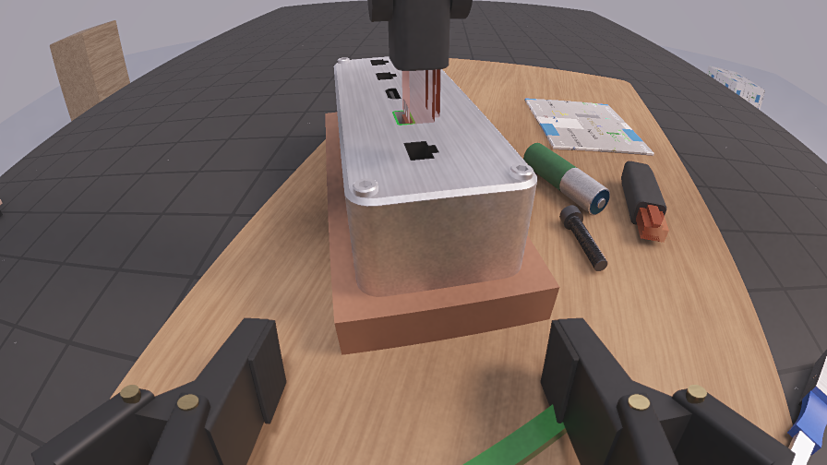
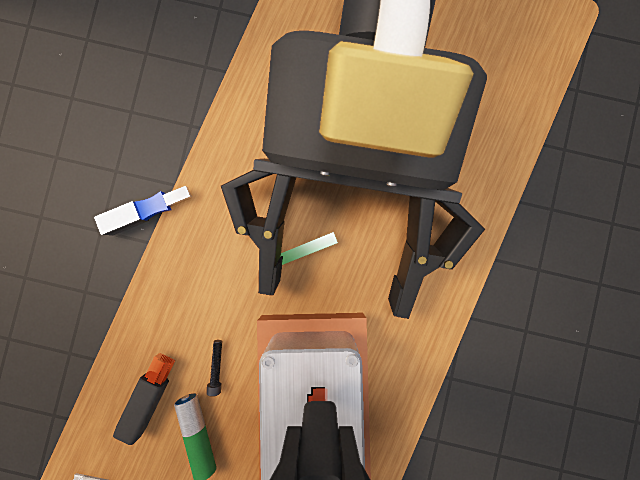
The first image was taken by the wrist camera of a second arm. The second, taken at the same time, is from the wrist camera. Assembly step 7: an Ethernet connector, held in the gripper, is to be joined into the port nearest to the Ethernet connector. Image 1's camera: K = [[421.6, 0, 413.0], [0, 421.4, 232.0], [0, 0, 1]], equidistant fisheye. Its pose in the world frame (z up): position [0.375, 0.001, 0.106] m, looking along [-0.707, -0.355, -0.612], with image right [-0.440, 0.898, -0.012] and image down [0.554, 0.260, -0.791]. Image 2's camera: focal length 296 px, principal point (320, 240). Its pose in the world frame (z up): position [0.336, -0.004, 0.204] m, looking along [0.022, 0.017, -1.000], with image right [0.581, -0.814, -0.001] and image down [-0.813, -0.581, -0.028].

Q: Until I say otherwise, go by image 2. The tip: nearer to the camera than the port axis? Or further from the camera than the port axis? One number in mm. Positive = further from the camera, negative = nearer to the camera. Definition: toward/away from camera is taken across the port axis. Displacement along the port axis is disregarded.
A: -6.0

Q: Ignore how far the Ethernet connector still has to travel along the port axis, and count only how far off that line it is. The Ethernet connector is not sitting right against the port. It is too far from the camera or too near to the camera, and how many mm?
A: Too near to the camera, by 6.0 mm.

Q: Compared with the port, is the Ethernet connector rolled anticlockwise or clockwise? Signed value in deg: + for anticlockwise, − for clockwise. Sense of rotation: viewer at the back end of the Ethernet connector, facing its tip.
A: 0

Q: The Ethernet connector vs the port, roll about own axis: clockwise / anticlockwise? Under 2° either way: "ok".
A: ok

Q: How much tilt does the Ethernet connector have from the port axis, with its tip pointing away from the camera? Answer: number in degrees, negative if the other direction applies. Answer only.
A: 0

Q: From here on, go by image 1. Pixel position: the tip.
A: (418, 115)

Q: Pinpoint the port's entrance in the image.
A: (418, 150)

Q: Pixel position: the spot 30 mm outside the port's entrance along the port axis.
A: (417, 53)

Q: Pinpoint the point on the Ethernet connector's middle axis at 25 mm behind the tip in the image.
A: (417, 25)

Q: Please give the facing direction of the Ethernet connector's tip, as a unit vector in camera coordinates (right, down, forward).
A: [0.01, 0.79, 0.61]

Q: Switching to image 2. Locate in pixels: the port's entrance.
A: (318, 399)

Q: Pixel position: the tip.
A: (320, 400)

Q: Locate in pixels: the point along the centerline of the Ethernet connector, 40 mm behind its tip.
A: (319, 462)

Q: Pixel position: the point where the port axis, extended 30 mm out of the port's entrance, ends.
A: (317, 435)

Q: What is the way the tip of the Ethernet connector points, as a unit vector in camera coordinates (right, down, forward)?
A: [0.01, 0.03, 1.00]

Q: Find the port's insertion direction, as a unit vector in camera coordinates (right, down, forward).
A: [0.00, 0.03, 1.00]

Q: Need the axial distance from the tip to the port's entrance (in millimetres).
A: 13.7 mm

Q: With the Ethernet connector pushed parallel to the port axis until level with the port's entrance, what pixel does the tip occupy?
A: (320, 387)

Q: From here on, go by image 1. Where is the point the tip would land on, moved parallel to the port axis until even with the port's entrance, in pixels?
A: (418, 159)
